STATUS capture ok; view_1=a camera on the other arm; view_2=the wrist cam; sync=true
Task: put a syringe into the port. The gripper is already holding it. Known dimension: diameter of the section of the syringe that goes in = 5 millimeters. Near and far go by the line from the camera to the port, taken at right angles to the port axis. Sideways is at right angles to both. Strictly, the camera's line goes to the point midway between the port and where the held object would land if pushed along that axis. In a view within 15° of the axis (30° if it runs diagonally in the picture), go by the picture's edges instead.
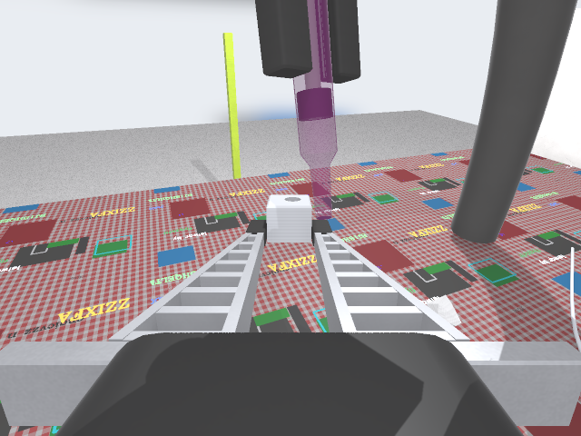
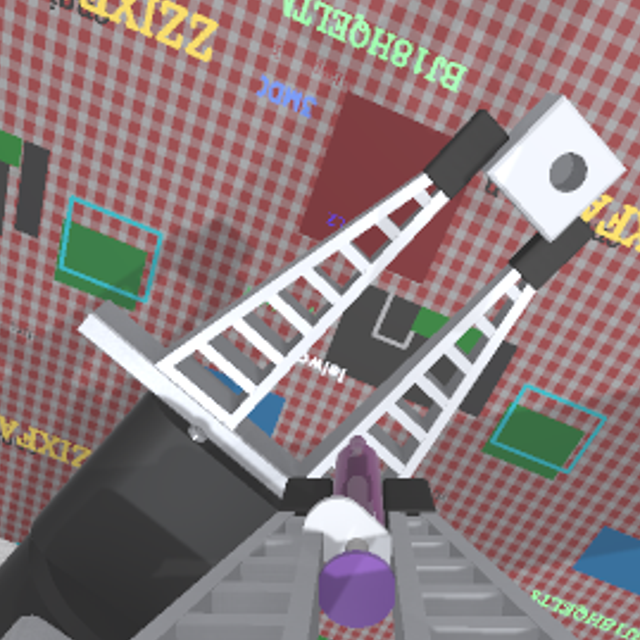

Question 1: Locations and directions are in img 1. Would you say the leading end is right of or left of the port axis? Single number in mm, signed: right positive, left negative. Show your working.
Leading end at (324, 217), port at (292, 199)
Gap along the axis ≈ 14.9 mm
Pushed straight in, it lands at (322, 270)
Its miss has a component of 27.9 px right
Scale that way ≈ 2.66 px/mm
Offset = 27.9 / 2.66 = 10.5 mm
=> 10.5

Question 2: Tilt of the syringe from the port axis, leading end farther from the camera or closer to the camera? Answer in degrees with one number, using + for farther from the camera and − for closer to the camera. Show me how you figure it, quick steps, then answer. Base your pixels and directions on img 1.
If it were straight, the syringe would be seen about 71° from end-on
It's seen about 77° from end-on
Its back end leans 77 - 71 = 6° farther from the camera, so its leading end points closer to the camera
=> -6

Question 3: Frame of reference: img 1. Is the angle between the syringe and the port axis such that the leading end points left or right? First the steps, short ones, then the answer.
Leading end at (324, 217)
30 mm back along its center line: (313, 91)
If it were straight, that would be at (329, 88)
The difference has a component of 14.6 px left
At about 4.45 px/mm, that's 14.6 / 4.45 = 3.3 mm
Its back end leans asin(3.3 / 30) = 6° that way, so its leading end points right
=> Right

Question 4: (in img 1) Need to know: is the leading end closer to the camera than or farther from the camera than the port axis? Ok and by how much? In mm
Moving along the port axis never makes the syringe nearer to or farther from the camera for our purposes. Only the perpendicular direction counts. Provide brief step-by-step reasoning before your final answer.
Img 1: leading end at (324, 217), port at (292, 199)
Img 2: leading end at (357, 443), port at (568, 172)
Let g be the gap along the axis, d the offset away from img 1's camera, and s the offset to the right in img 1
s ≈ 10.5 mm
In img 1 it looks -4.7 mm out along the axis: 0.96 g + 0.27 d - 0.01 s = -4.7
In img 2 it looks 68.0 mm across the axis (down is positive): -0.92 d + 0.4 s = 68.0
Solving: g = 14.7 mm, d = -69.3 mm
=> 69.3 mm closer
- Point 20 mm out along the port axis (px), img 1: (292, 157)
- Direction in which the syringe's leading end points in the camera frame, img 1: [0.10, 0.97, 0.21]
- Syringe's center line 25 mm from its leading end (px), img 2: (357, 476)
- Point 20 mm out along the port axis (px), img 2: (592, 184)
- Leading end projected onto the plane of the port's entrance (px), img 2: (358, 418)

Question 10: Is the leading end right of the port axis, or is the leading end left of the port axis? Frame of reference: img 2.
Left
